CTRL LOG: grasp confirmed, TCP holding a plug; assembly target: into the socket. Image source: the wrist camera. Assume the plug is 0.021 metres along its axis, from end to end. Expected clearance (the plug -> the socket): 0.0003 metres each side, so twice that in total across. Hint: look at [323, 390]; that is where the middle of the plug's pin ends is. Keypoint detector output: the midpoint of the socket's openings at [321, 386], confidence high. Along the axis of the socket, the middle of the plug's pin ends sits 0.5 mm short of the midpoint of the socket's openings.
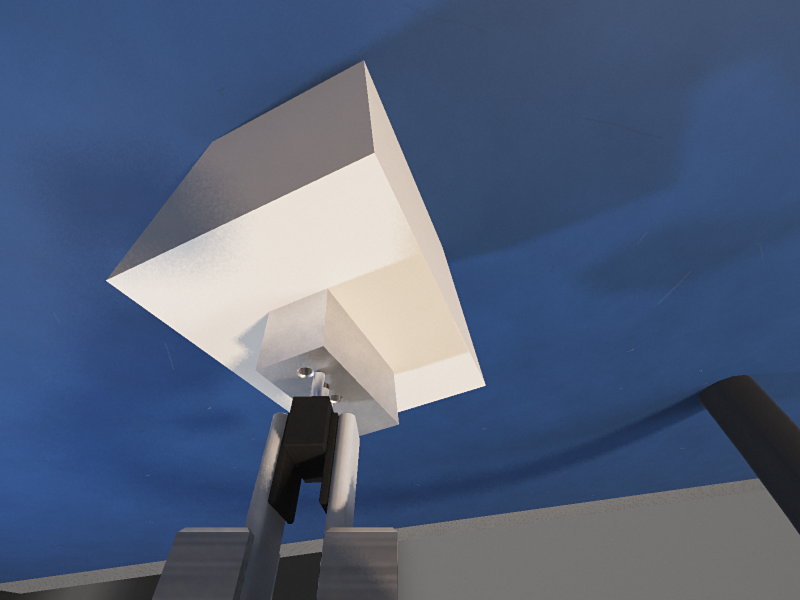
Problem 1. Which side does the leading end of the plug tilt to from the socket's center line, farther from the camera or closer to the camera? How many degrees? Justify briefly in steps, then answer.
If it were straight, the plug would be seen about 58° from end-on
It's seen about 60° from end-on
Its rear end leans 60 - 58 = 2° farther from the camera, so its leading end points closer to the camera
Answer: Closer, 2°

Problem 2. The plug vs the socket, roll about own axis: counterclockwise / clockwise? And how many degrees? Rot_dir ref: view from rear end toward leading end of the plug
Clockwise, 23°

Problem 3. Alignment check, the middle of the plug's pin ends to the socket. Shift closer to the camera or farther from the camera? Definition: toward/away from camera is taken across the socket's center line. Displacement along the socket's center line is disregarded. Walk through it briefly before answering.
Leading end at [323, 390], socket at [321, 386]
Gap along the axis ≈ 0.5 mm
Pushed straight in, it lands at [323, 388]
Its miss has a component of 2.2 px farther from the camera
Scale that way ≈ 1.91 px/mm
Offset = 2.2 / 1.91 = 1.2 mm
Answer: Closer

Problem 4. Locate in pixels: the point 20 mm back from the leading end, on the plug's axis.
[313, 460]

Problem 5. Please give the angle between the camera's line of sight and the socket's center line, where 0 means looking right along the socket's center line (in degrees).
57°

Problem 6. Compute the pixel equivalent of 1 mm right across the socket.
3.5

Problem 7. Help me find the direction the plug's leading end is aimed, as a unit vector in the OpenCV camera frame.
[-0.02, -0.71, 0.70]

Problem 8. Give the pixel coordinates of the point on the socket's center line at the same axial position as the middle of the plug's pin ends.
[321, 387]

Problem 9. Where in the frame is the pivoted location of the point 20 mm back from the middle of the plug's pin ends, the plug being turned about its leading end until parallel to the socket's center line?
[319, 459]

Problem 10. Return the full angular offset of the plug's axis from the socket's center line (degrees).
5°
